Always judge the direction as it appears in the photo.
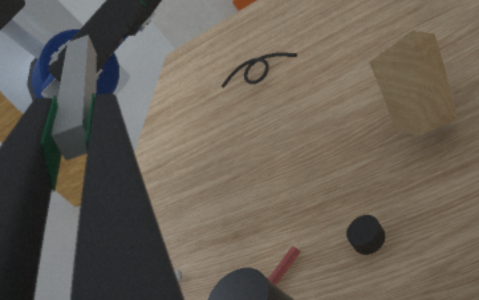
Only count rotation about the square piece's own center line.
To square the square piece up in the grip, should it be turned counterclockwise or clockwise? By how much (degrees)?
Clockwise, 16.0 degrees
